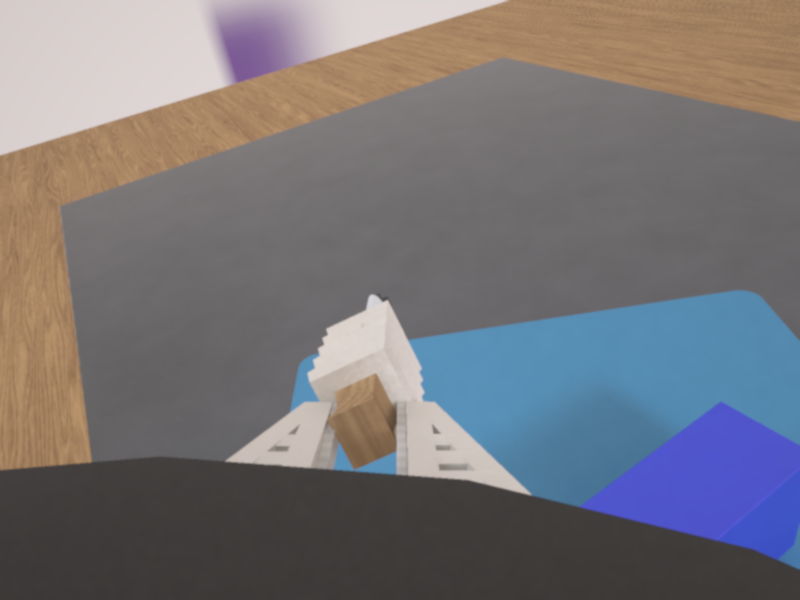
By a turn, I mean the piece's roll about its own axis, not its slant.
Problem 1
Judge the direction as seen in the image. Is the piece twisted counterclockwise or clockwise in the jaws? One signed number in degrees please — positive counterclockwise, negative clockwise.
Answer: 25.4
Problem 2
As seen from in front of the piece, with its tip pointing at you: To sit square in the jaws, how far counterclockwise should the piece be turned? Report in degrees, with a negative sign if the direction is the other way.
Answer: 25.4
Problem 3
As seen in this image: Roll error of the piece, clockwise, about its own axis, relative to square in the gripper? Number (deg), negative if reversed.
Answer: -25.4
